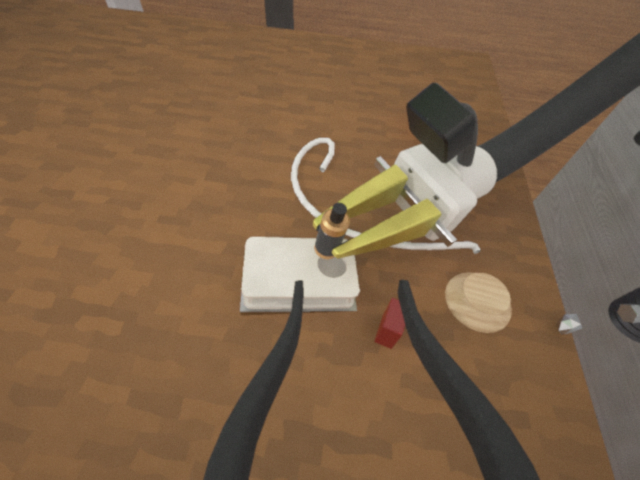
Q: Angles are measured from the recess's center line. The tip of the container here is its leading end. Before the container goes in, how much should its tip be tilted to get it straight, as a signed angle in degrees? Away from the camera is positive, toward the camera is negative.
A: -2°
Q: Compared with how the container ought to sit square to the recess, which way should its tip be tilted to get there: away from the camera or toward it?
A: Toward it
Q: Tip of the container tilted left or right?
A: Left
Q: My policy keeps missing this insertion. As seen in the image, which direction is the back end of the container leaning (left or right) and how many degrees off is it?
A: Right, 2 degrees
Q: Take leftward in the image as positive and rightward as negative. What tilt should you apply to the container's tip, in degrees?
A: -2°
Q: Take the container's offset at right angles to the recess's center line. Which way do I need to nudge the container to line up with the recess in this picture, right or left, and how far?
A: Right, 9 mm
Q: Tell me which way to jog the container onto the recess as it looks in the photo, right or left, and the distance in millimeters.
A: Right, 9 millimeters
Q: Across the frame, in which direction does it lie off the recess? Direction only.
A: left
